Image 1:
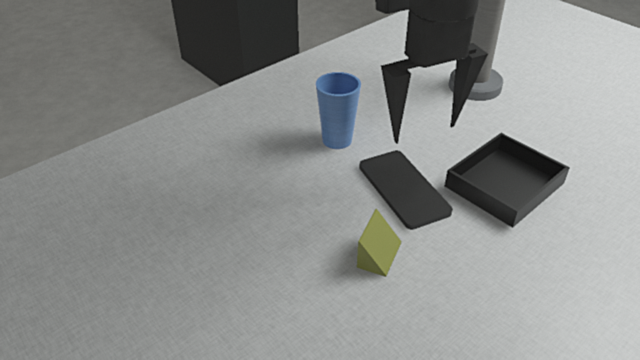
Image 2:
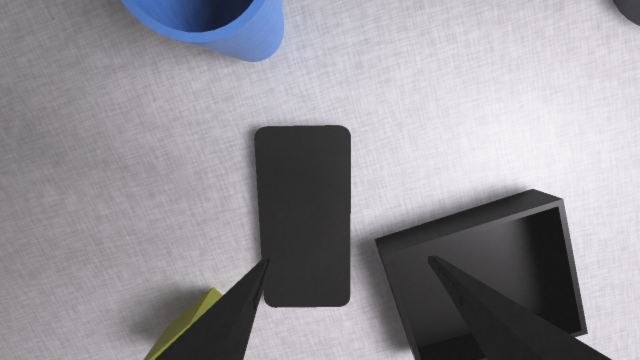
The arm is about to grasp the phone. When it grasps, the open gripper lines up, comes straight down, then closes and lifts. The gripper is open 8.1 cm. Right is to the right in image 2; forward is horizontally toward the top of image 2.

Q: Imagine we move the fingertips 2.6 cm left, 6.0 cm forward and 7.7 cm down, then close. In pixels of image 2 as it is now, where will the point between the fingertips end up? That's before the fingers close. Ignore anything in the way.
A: (304, 133)

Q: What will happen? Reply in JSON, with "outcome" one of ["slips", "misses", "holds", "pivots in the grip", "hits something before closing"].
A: {"outcome": "holds"}
